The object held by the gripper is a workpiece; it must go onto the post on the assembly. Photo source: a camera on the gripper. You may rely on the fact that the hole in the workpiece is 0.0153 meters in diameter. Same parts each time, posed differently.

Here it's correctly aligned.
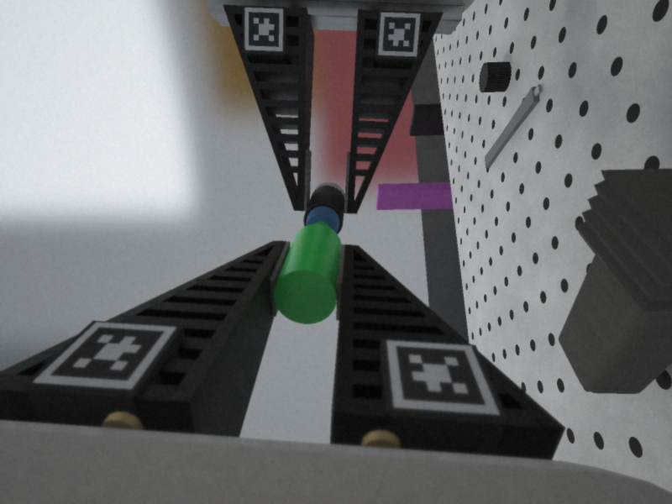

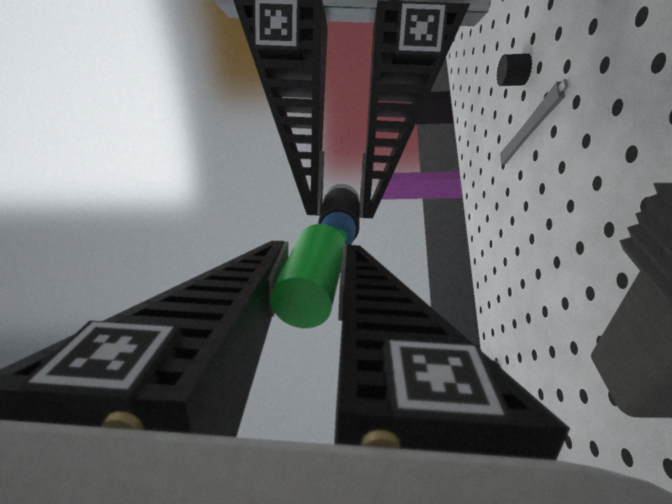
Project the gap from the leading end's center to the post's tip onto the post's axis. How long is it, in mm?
2.5 mm

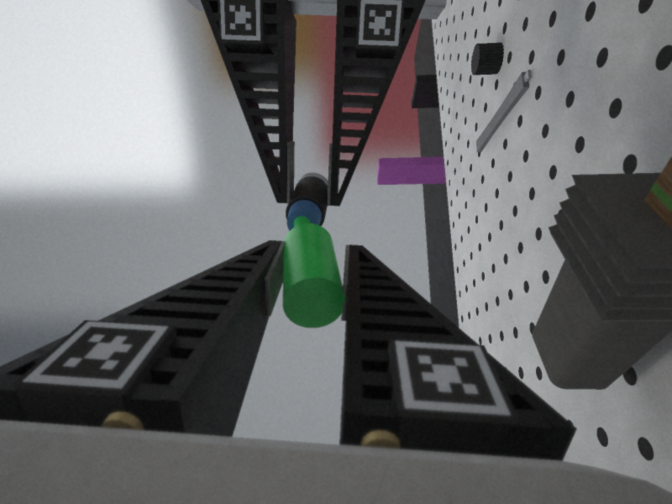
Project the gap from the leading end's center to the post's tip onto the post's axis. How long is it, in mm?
12.0 mm

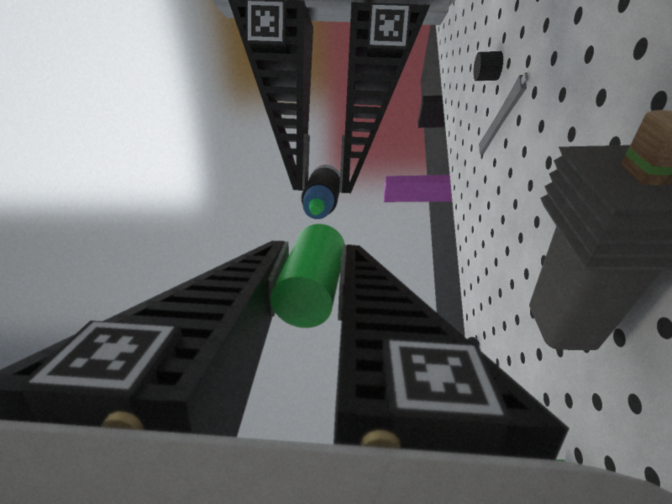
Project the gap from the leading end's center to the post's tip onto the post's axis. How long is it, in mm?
28.5 mm

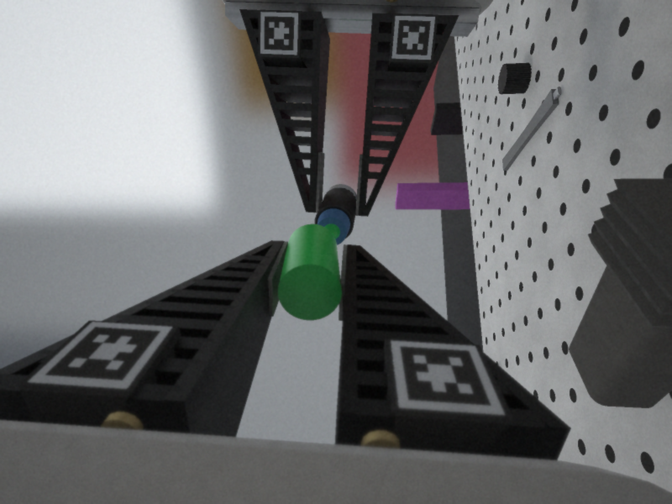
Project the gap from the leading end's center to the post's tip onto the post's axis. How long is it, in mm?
12.1 mm

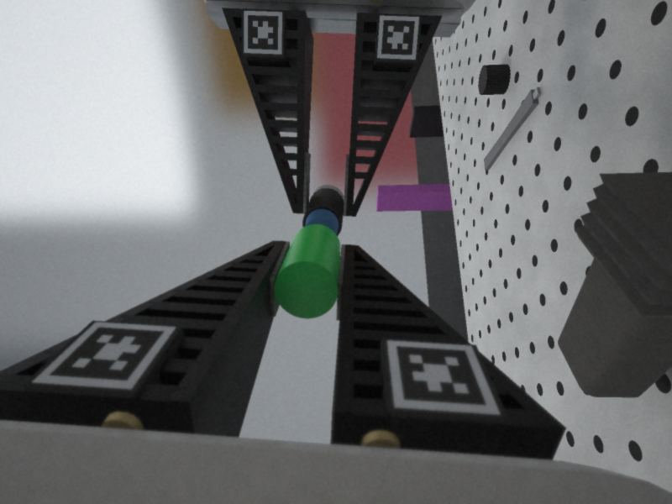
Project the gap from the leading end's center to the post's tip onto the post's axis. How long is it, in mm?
10.1 mm
